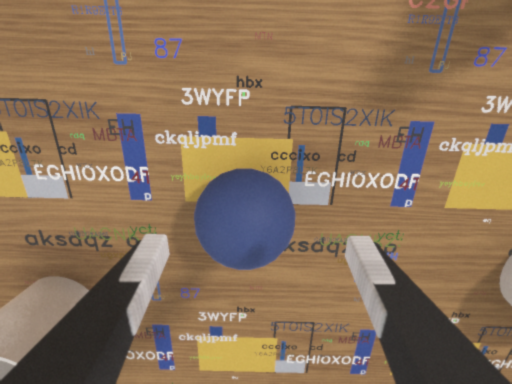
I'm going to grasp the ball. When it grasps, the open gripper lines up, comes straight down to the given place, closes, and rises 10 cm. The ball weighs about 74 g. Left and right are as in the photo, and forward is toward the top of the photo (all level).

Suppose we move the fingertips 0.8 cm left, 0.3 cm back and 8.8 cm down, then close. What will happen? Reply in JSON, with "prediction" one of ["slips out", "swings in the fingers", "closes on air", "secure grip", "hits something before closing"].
{"prediction": "slips out"}
